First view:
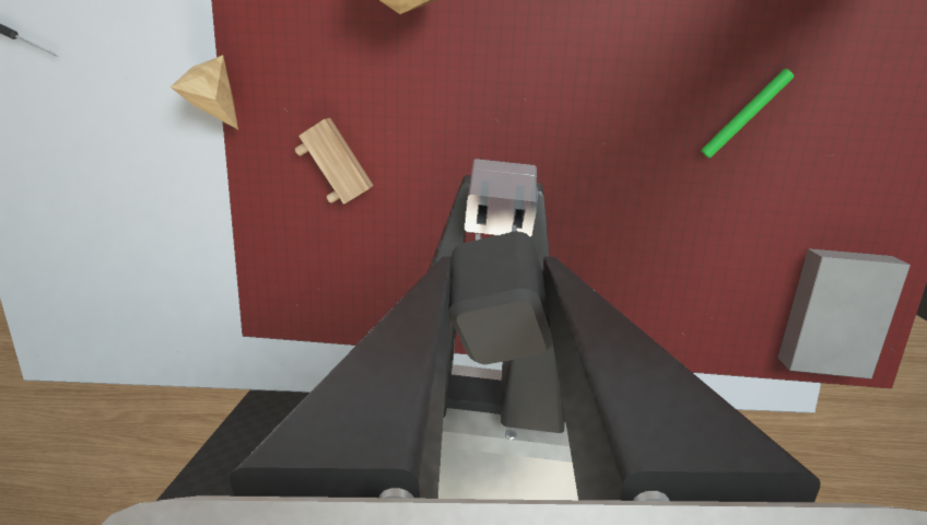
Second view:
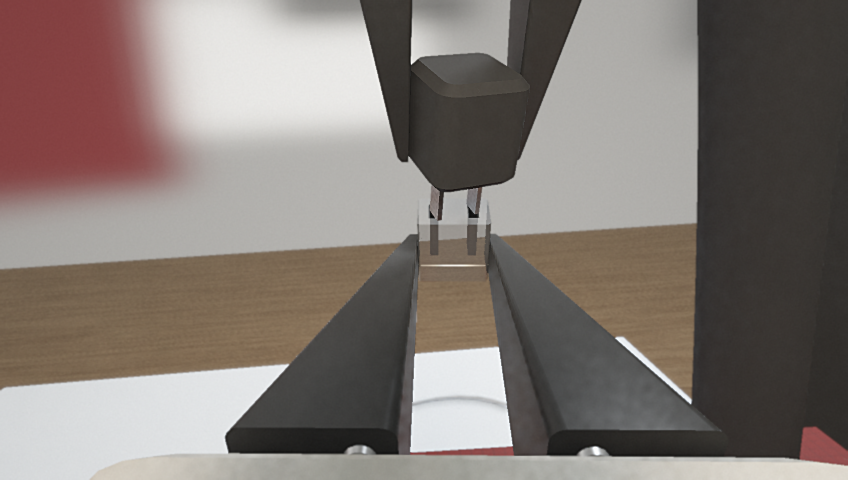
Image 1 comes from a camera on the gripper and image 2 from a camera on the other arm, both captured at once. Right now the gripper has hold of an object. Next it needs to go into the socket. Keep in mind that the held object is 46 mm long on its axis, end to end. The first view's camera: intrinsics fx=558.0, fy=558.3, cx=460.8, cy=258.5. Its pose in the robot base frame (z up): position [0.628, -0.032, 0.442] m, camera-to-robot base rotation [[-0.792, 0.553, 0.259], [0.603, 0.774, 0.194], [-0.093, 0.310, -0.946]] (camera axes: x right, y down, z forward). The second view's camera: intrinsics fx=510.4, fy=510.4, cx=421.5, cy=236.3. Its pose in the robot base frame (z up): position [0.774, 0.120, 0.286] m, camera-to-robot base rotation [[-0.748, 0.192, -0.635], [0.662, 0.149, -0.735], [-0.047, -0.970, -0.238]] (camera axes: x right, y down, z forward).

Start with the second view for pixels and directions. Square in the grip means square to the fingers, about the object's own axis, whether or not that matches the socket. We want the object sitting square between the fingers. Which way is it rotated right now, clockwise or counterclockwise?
Right now it's rotated counterclockwise, by 17°.
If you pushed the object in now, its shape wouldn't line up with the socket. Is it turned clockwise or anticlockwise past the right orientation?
It's turned anticlockwise past it.
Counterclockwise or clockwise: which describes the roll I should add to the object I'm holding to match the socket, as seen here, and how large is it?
Clockwise, 22°.
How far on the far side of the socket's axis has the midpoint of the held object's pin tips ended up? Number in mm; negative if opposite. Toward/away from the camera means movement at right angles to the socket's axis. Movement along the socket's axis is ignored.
-5.9
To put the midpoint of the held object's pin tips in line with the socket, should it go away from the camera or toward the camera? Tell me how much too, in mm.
5.9 mm away
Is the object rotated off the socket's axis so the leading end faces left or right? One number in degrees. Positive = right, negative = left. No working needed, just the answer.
-4
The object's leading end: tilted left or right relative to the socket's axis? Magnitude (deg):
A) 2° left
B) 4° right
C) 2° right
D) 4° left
D
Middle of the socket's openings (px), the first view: [500, 216]
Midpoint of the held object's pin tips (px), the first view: [498, 235]
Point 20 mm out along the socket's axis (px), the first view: [497, 253]
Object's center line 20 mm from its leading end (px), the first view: [499, 274]
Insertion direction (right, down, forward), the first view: [0.09, -0.64, 0.76]
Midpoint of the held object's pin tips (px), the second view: [454, 212]
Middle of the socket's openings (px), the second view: [453, 211]
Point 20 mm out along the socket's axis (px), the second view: [454, 155]
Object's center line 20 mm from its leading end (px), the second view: [459, 155]
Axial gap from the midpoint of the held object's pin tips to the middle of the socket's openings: 3.1 mm
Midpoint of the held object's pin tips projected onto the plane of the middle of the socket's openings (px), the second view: [454, 221]
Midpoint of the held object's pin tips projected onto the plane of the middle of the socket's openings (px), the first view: [498, 230]
